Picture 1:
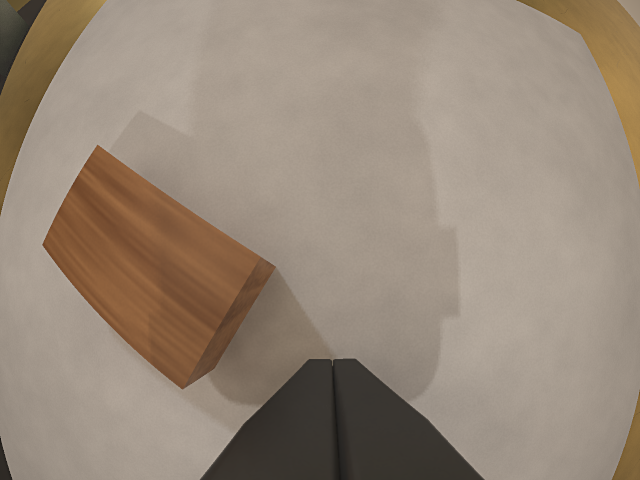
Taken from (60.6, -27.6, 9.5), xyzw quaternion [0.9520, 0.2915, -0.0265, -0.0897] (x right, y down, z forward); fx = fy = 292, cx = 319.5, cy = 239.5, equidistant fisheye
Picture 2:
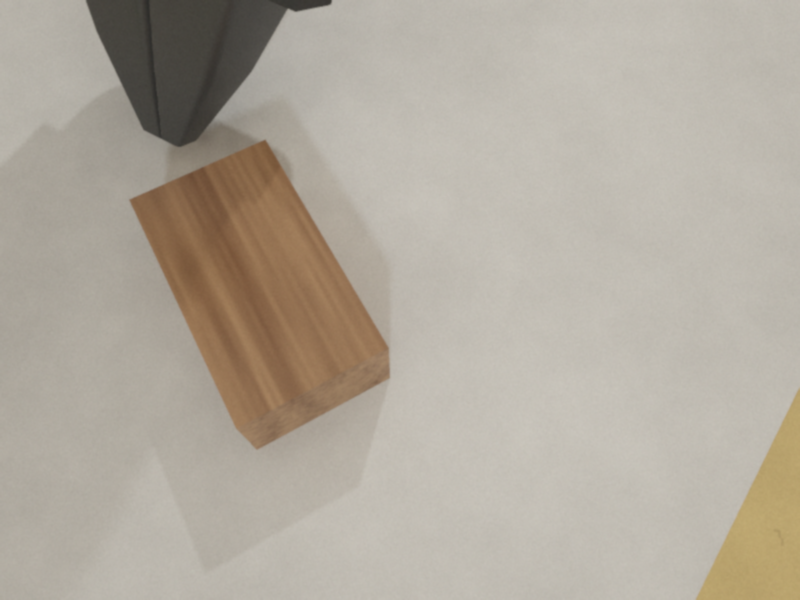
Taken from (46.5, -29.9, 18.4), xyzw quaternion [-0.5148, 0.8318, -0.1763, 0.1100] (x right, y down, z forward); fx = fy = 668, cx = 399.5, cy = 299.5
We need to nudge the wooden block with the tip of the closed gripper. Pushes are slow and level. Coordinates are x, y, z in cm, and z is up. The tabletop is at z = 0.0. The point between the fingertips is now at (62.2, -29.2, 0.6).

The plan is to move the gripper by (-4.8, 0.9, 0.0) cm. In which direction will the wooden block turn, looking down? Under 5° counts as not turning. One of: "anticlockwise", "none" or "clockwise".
anticlockwise
